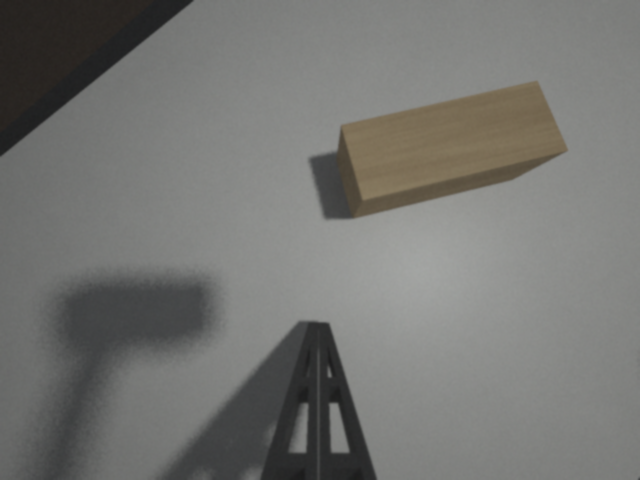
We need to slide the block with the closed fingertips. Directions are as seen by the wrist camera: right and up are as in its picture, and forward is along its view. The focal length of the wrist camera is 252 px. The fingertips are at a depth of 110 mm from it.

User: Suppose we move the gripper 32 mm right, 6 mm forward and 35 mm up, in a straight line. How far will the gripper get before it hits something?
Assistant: All the way
